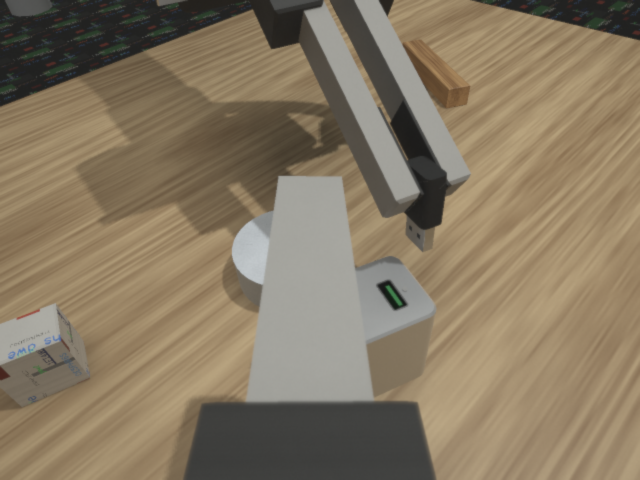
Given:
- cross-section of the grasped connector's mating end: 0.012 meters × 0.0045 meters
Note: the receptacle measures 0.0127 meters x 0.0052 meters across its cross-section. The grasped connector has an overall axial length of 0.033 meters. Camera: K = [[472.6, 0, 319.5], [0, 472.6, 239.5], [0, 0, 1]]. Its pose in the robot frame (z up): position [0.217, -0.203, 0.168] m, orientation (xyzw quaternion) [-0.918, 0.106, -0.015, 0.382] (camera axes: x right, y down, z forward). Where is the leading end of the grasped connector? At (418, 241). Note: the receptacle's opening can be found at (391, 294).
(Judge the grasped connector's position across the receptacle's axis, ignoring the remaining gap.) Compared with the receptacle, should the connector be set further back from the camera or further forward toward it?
Further forward

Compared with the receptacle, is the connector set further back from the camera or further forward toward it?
Further back

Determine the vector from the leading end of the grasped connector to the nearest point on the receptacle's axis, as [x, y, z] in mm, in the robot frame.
[-16.3, -18.6, 0.0]

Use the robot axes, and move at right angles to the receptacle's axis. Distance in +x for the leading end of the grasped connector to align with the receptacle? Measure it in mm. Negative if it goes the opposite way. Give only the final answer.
-16

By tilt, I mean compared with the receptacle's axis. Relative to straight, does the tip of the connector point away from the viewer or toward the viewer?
toward

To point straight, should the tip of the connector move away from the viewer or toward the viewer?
away

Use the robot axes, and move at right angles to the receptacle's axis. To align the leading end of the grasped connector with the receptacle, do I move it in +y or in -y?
-y

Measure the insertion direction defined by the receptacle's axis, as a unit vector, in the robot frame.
[0.00, 0.00, -1.00]
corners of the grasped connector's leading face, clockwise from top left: (404, 234), (414, 231), (432, 249), (422, 253)
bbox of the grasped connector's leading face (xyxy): [404, 231, 432, 253]
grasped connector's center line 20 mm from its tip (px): (423, 198)
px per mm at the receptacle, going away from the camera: 2.2
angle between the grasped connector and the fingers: 56°
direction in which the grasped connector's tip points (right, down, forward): [0.05, 0.76, 0.65]
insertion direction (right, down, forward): [0.05, 0.70, 0.71]
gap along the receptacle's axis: 4 mm
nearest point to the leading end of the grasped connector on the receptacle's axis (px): (392, 286)
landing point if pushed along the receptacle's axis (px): (417, 249)
